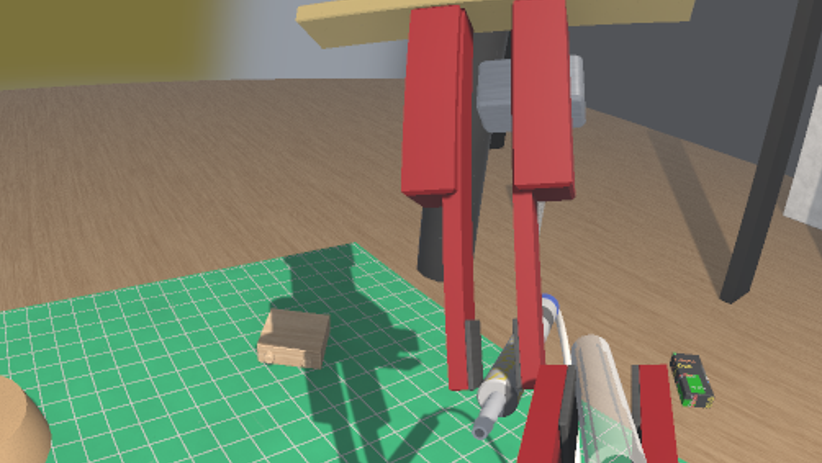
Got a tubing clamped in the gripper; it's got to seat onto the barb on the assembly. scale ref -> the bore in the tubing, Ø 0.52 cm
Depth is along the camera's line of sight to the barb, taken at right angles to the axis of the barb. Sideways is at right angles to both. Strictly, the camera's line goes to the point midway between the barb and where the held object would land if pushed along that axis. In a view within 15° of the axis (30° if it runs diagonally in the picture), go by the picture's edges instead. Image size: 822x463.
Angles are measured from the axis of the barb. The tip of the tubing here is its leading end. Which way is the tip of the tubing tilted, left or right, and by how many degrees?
Left, 7 degrees
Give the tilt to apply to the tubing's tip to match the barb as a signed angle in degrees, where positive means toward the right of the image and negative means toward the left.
+7°
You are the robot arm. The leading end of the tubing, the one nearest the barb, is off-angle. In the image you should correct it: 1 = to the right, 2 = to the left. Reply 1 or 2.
1
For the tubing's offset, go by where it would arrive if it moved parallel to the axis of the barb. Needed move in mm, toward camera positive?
-30.0 mm
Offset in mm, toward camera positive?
30.0 mm
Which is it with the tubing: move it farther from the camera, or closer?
Move it farther from the camera, 30.0 mm.
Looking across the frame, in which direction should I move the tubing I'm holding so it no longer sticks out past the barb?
To the left.
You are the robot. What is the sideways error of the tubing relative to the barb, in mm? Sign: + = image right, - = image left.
+16.8 mm
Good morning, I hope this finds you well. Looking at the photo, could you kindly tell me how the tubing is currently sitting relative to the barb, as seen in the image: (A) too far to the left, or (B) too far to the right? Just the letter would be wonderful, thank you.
B
